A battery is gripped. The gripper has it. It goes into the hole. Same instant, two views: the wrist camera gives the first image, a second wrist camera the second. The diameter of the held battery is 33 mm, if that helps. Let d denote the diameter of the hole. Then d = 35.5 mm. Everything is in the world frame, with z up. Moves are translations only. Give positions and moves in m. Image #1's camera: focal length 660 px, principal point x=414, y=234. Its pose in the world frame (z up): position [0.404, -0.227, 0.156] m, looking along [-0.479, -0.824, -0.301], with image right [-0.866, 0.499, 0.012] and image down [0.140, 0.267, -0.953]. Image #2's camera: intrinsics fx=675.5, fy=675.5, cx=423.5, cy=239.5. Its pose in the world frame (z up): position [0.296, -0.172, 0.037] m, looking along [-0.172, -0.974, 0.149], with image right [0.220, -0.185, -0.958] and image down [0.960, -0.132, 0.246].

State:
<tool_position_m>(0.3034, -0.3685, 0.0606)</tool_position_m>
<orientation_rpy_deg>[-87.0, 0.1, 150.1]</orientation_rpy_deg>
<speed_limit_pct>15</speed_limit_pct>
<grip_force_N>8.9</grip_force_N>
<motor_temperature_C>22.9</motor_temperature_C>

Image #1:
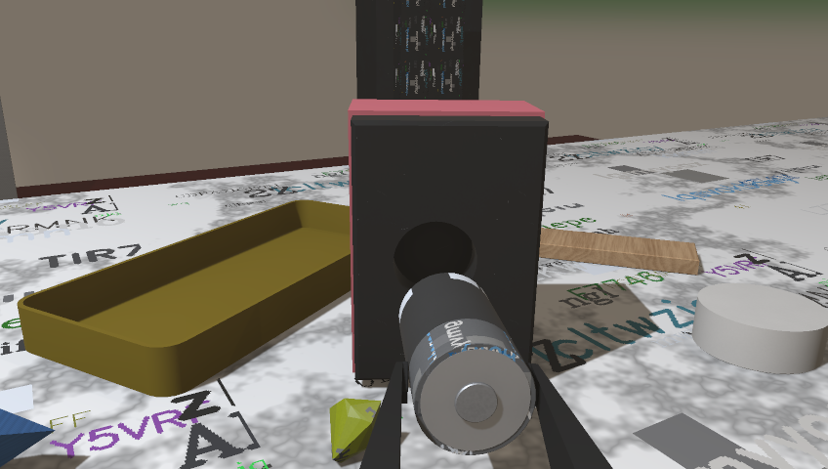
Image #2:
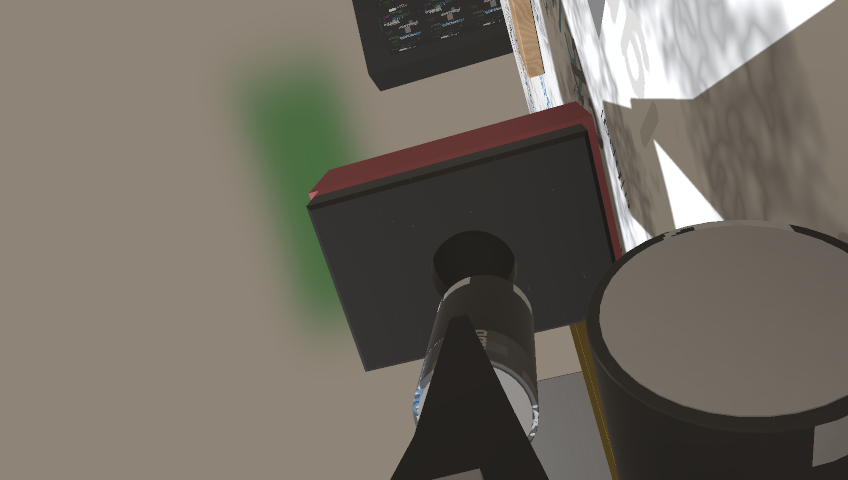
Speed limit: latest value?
15%
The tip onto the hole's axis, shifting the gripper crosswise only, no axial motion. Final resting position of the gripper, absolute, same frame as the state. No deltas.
(0.3034, -0.3685, 0.0642)
